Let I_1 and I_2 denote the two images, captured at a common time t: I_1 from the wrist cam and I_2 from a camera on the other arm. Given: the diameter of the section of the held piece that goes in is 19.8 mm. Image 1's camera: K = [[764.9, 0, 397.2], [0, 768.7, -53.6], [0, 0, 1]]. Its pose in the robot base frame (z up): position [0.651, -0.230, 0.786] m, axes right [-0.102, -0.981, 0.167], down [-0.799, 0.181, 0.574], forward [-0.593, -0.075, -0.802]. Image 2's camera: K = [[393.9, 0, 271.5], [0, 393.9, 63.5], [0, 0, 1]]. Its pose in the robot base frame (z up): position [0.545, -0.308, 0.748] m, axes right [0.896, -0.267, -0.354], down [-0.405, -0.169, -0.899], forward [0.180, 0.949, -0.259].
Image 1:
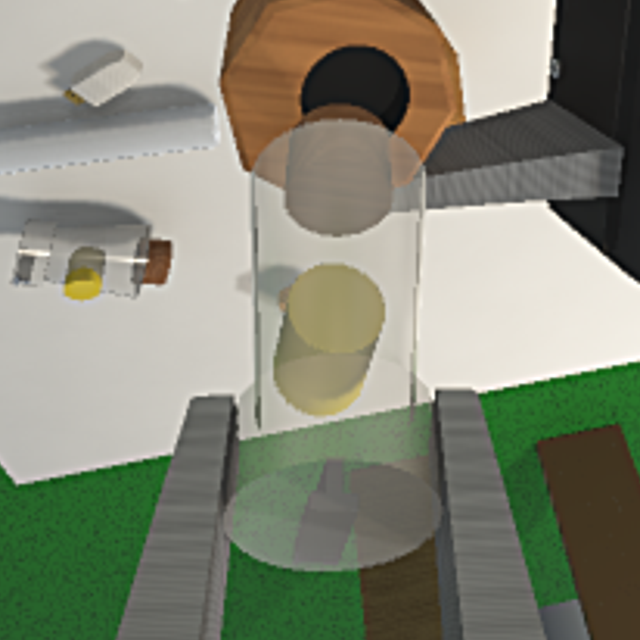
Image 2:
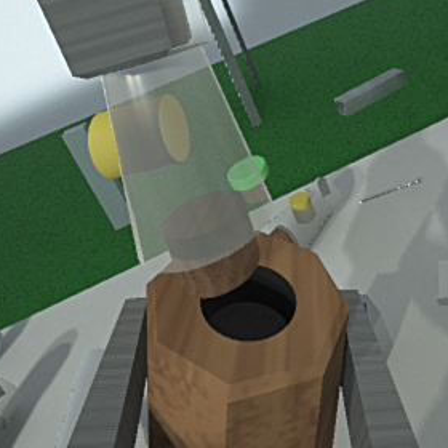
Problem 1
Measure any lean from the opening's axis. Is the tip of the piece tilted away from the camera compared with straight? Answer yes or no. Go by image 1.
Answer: no
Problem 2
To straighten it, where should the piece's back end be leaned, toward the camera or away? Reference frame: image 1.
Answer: It should be leaned toward the camera.
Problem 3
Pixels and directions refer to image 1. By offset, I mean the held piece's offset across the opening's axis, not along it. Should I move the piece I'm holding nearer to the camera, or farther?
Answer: I should move it nearer.
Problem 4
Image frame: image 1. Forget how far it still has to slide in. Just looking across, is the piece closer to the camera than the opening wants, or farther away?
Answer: farther away
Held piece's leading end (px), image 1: (339, 140)
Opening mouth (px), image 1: (355, 98)
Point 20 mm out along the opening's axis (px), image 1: (368, 140)
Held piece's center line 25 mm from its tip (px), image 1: (337, 246)
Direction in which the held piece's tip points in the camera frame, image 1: [-0.06, -0.49, 0.87]
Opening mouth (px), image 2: (248, 298)
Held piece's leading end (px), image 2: (221, 267)
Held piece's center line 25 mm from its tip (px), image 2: (190, 172)
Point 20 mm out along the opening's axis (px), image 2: (253, 222)
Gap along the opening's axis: 5 mm
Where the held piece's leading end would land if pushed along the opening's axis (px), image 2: (221, 286)
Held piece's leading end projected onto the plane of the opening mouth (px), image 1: (337, 129)
